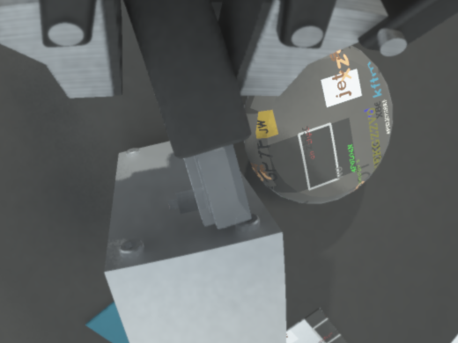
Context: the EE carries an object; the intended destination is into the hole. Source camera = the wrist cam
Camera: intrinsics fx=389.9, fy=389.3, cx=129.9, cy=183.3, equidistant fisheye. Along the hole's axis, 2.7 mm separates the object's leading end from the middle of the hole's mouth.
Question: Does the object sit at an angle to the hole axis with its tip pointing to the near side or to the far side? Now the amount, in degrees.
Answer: Near side, 8 deg

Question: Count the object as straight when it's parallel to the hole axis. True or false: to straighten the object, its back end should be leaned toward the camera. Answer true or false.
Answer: true

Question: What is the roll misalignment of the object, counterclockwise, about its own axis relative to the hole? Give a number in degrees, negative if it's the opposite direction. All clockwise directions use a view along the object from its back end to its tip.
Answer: 0

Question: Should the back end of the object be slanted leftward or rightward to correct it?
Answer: It should be slanted rightward.

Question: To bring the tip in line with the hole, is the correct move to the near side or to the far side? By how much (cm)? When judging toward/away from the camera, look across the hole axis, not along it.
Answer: Far side, 1.6 cm
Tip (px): (229, 215)
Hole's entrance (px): (191, 199)
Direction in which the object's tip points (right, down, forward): [0.31, 0.93, 0.21]
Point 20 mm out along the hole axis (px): (174, 119)
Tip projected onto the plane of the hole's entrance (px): (231, 226)
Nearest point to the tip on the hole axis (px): (189, 189)
